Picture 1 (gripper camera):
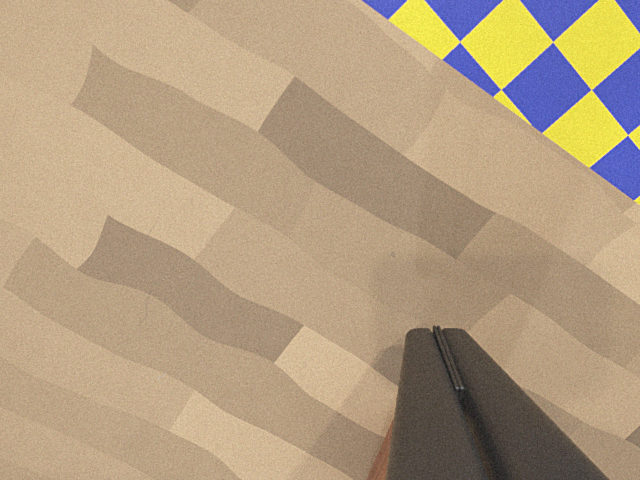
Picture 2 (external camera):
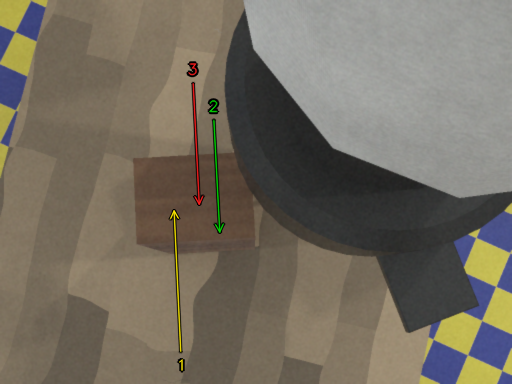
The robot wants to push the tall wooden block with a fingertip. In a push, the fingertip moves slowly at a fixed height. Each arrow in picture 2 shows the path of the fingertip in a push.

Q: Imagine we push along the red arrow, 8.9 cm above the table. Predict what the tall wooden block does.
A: It starts to tip over.
